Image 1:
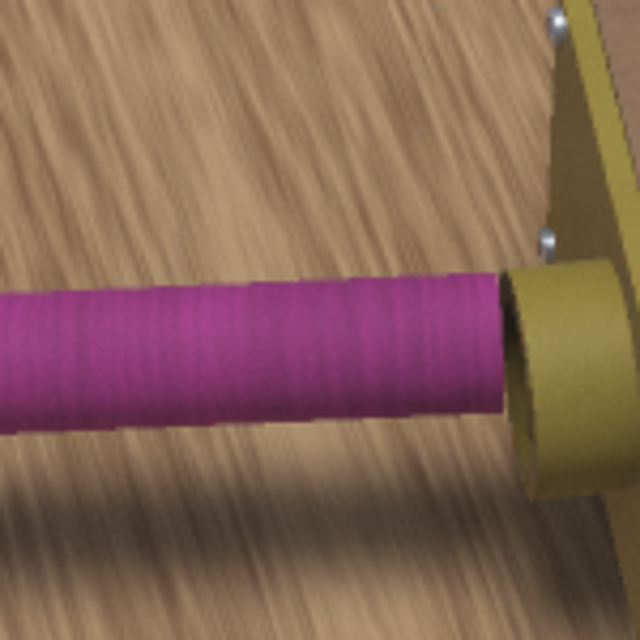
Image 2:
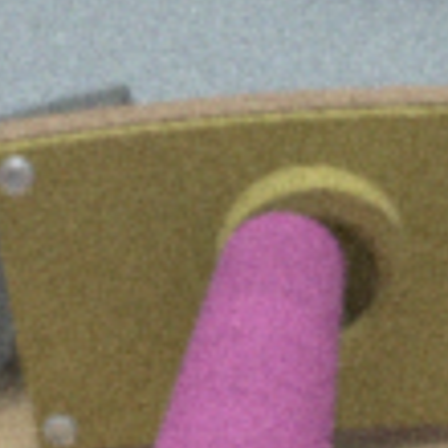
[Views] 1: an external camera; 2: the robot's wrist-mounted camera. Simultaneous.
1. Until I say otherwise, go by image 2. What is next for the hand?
Tilt the held pipe's back end 6 deg right, pivoting on its tip. Shift the held pipe 5.6 mm right and 3.7 mm away from the camera. Then push it straight in.
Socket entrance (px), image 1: [517, 385]
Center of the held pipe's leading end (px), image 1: [499, 342]
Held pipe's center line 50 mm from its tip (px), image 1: [166, 356]
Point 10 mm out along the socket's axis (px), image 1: [451, 393]
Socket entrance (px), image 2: [316, 283]
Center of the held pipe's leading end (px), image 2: [281, 271]
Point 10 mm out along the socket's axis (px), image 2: [320, 303]
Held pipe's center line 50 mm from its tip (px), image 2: [254, 405]
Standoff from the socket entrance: 1.8 mm
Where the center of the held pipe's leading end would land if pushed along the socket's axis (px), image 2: [281, 267]
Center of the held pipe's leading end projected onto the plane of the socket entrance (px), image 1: [511, 341]
